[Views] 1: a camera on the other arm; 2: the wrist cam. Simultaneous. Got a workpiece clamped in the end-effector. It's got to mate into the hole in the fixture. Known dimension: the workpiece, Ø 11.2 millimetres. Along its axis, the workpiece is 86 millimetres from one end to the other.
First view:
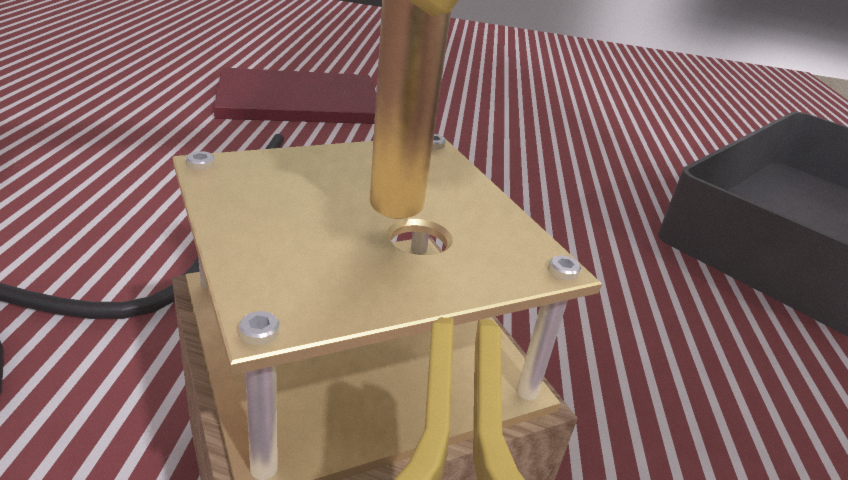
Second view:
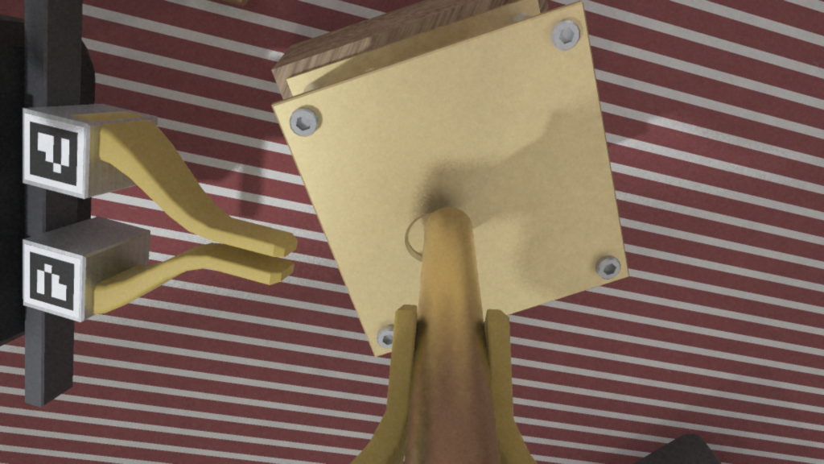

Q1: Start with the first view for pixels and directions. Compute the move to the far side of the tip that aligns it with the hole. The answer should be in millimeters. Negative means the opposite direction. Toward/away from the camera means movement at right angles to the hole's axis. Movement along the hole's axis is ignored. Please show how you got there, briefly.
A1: The first view: tip at (396, 203), hole at (419, 236)
The second view: tip at (448, 228), hole at (432, 238)
Let g be the gap along the axis, d the offset away from the first view's camera, and s the offset to the right in the first view
s ≈ -5.5 mm
In the first view it looks 5.9 mm out along the axis: 0.85 g + 0.53 d + 0.01 s = 5.9
In the second view it looks 4.4 mm across the axis (right is positive): 0.89 d - 0.46 s = 4.4
Solving: g = 5.7 mm, d = 2.1 mm
Answer: -2.1
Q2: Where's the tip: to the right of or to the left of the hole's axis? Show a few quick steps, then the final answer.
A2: Tip at (396, 203), hole at (419, 236)
Gap along the axis ≈ 5.7 mm
Pushed straight in, it lands at (394, 227)
Its miss has a component of 26.5 px left
Scale that way ≈ 4.81 px/mm
Offset = 26.5 / 4.81 = 5.5 mm
Answer: Left
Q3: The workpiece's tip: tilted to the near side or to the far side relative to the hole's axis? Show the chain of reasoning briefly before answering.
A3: If it were straight, the workpiece would be seen about 60° from end-on
It's seen about 52° from end-on
Its rear end leans 60 - 52 = 8° to the near side, so its tip points to the far side
Answer: Far side
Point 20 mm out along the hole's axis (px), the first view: (432, 147)
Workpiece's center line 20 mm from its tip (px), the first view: (405, 118)
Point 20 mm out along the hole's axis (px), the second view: (444, 276)
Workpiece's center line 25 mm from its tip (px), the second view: (449, 275)
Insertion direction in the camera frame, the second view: [-0.10, -0.40, 0.91]
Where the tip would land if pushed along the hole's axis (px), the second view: (445, 219)
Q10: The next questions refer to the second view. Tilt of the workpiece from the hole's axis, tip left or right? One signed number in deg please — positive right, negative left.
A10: 8
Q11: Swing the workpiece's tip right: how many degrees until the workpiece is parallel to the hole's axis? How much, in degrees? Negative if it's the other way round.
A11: -8
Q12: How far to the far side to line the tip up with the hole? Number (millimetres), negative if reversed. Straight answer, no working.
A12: 3.8
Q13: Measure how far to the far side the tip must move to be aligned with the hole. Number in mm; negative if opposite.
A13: 3.8
